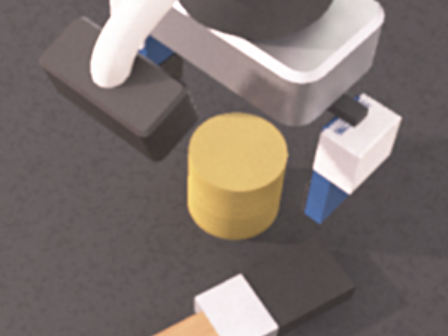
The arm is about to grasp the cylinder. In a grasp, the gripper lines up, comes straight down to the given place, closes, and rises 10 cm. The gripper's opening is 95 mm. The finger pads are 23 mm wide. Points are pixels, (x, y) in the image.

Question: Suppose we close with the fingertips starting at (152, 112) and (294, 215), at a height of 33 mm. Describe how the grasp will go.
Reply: It's held firmly, and lifts cleanly.
